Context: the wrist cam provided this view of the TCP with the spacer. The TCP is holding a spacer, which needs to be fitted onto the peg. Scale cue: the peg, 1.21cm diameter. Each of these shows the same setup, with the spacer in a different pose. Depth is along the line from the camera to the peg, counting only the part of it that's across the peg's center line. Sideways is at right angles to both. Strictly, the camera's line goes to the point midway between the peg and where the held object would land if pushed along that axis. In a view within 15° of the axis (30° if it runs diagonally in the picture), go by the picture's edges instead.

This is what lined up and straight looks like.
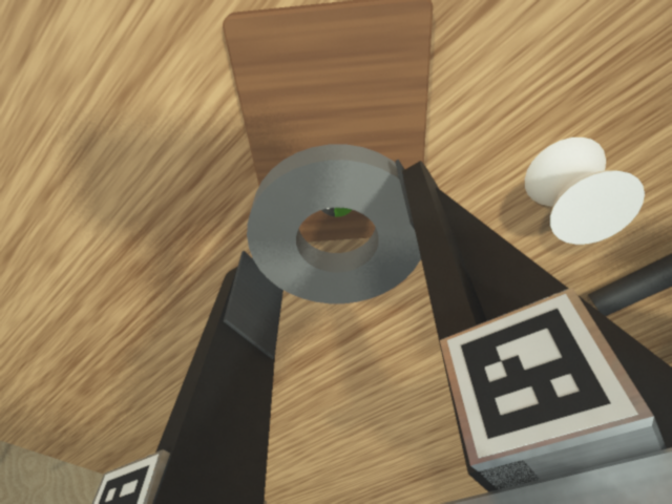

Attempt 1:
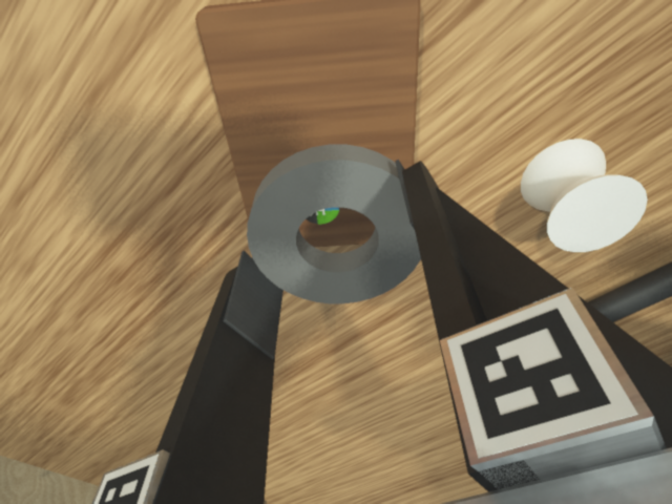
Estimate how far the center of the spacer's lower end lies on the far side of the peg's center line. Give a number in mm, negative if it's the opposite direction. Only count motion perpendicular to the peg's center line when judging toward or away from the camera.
3
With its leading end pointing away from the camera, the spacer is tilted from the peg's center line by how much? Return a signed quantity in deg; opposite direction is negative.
0
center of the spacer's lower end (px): [337, 223]
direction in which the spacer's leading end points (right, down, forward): [0.00, -0.64, 0.77]

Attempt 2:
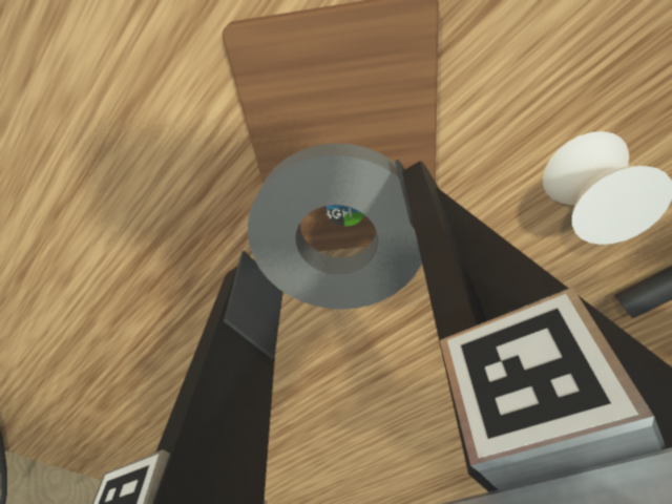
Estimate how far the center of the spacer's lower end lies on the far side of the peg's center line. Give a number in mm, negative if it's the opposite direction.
1
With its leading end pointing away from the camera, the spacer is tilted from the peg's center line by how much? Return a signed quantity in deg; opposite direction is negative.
5
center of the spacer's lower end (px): [338, 225]
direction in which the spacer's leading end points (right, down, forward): [0.07, -0.56, 0.82]

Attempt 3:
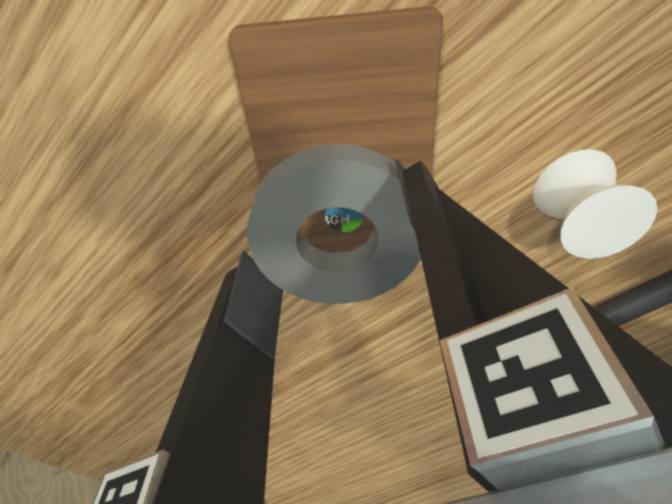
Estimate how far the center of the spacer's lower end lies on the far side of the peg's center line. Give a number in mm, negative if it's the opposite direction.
-2
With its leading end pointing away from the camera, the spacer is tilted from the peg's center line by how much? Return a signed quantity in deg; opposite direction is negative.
0
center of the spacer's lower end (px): [337, 223]
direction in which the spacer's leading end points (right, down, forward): [0.00, -0.64, 0.77]

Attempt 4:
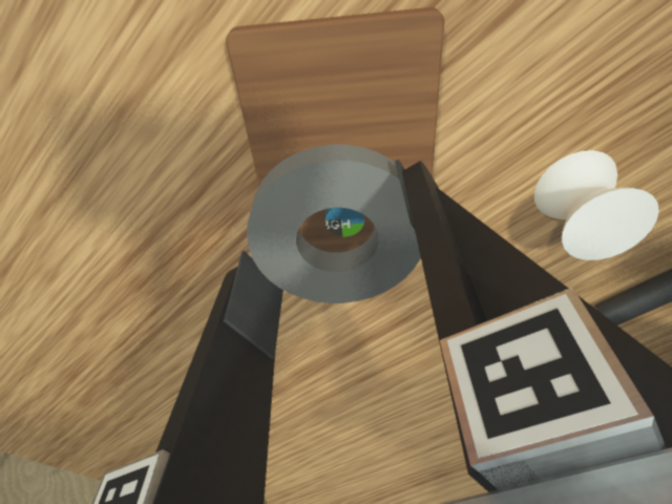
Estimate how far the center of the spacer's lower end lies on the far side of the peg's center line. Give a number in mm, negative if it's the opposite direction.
-3
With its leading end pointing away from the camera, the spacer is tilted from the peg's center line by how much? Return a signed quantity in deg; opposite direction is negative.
0
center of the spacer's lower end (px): [336, 222]
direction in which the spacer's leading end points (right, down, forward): [-0.01, -0.64, 0.76]

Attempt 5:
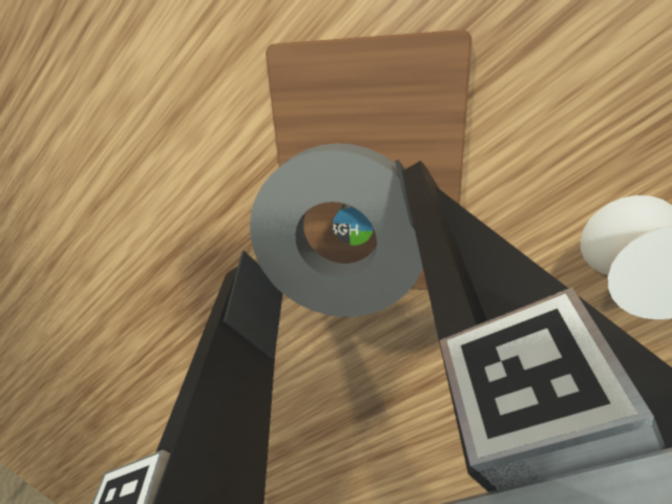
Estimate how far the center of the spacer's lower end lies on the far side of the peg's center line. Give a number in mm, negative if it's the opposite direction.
2
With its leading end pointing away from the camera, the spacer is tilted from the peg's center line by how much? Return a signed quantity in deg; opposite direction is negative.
0
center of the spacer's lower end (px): [341, 228]
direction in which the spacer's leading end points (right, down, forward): [0.20, -0.44, 0.88]

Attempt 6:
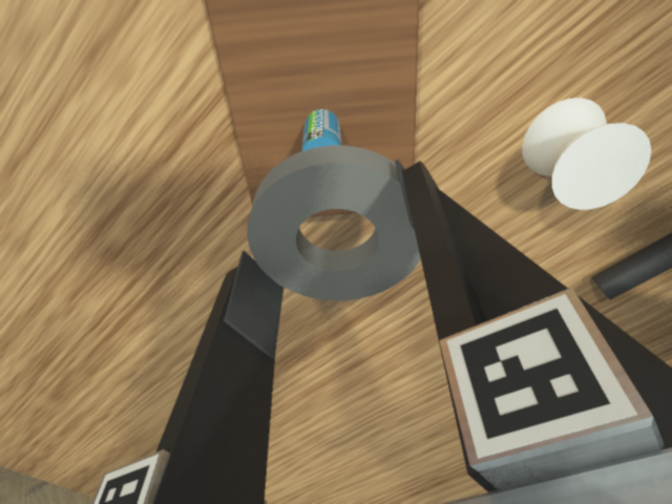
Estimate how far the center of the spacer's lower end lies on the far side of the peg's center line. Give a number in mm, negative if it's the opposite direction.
16
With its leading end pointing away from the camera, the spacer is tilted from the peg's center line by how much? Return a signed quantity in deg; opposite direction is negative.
-6
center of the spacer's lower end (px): [337, 221]
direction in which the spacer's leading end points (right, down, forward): [0.01, -0.68, 0.73]

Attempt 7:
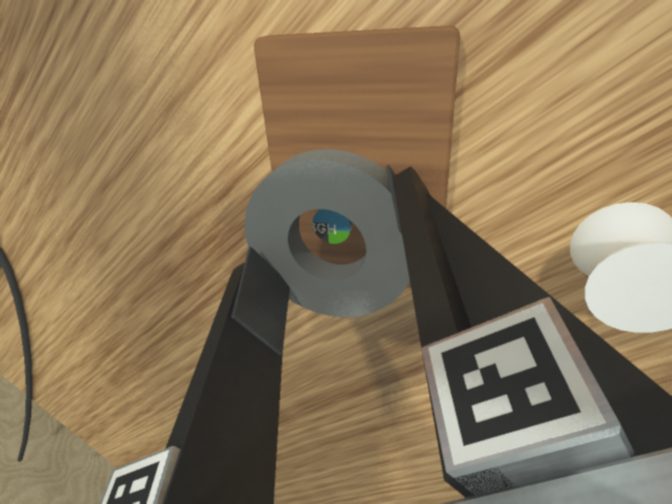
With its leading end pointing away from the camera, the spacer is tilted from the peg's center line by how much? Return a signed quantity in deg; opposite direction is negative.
0
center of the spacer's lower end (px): [335, 231]
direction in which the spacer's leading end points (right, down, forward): [0.29, -0.51, 0.81]
